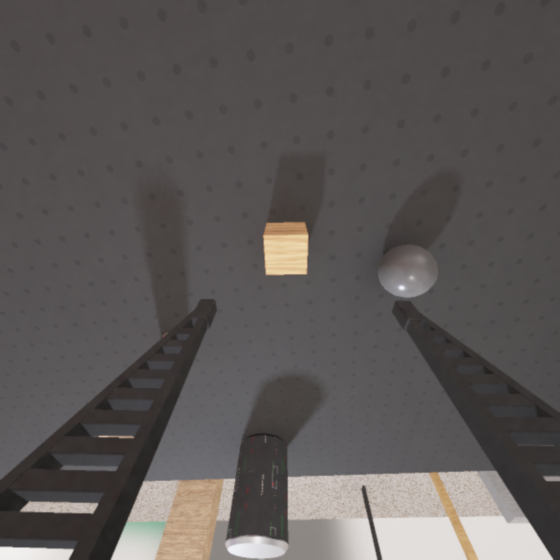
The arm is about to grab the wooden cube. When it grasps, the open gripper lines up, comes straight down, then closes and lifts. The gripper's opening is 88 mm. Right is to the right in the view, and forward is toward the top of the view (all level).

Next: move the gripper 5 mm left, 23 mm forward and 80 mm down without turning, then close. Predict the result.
The fingers miss it, and close on air.

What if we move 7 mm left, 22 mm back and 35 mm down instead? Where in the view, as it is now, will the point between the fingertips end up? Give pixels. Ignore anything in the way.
[288, 301]

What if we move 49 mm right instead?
[402, 307]

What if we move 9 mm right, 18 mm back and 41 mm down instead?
[311, 291]

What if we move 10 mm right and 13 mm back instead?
[320, 325]
